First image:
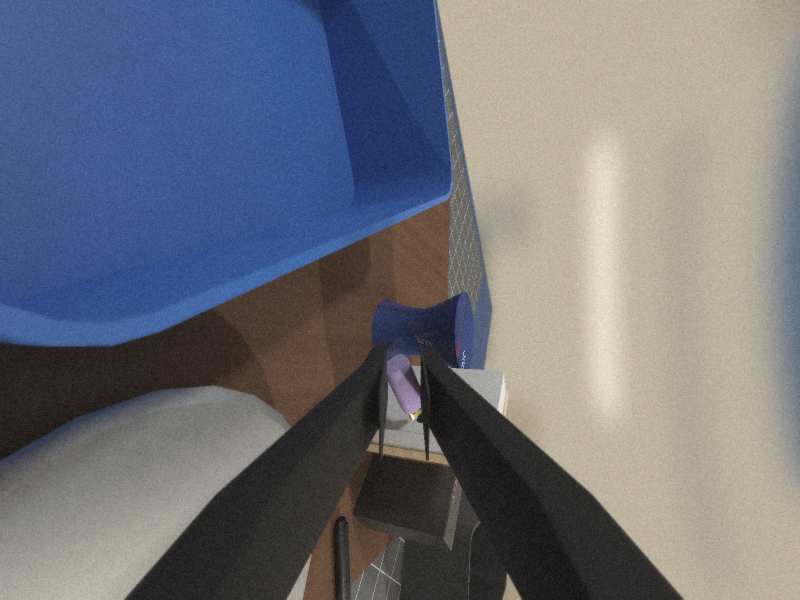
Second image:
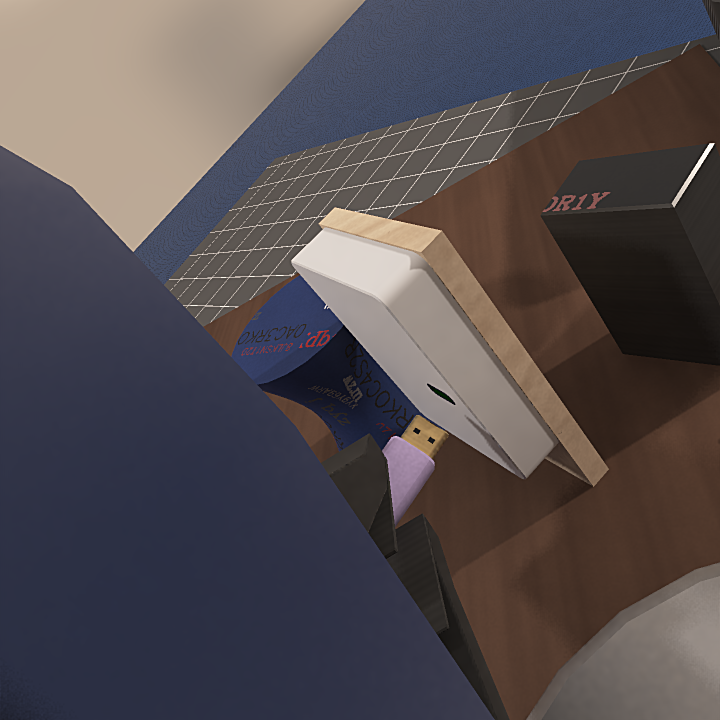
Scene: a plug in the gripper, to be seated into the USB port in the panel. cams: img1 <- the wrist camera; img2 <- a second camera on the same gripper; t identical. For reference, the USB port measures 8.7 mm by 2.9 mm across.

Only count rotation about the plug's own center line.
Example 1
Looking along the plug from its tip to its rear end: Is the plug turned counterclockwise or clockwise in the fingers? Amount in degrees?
Clockwise, 33.1°
